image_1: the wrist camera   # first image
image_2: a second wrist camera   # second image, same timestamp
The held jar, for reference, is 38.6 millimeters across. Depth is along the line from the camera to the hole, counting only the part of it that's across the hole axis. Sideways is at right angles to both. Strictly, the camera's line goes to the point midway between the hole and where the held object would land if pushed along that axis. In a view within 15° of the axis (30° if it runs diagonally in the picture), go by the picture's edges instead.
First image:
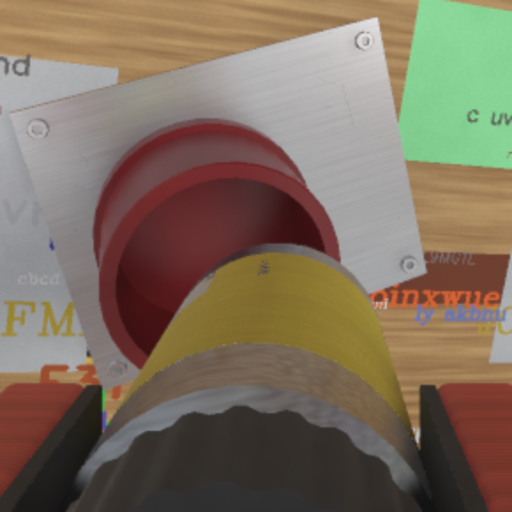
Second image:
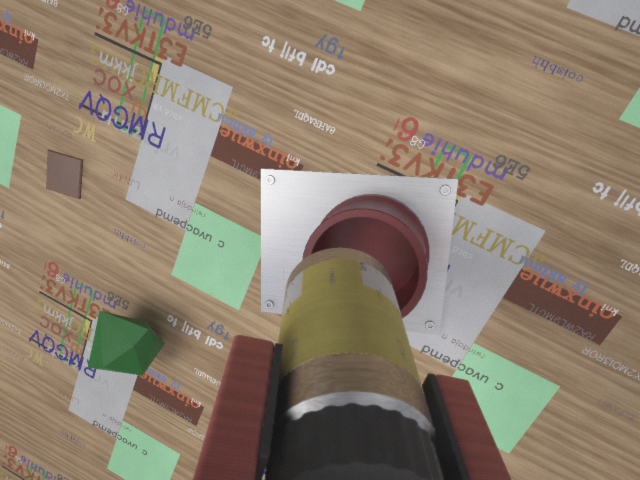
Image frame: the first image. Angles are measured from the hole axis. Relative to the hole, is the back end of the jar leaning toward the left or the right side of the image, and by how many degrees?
Toward the left side, 12 degrees
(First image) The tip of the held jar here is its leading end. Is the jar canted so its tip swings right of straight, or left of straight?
Right
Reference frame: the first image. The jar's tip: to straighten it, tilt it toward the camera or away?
Toward, by 15°.
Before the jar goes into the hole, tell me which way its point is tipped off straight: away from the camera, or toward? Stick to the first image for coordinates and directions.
Away
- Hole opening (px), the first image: (225, 279)
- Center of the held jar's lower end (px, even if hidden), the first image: (278, 343)
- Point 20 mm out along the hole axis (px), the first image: (241, 323)
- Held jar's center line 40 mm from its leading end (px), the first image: (263, 461)
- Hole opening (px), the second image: (362, 271)
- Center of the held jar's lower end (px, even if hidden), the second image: (338, 291)
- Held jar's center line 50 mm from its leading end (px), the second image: (347, 406)
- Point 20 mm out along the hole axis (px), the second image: (356, 286)
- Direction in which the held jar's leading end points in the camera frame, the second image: [0.00, -0.46, 0.89]
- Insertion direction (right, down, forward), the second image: [0.23, -0.22, 0.95]
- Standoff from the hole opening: 29.4 mm
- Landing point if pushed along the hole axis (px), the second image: (350, 267)
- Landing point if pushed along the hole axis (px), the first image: (248, 275)
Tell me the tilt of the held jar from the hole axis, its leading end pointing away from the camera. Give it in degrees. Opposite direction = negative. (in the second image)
-9
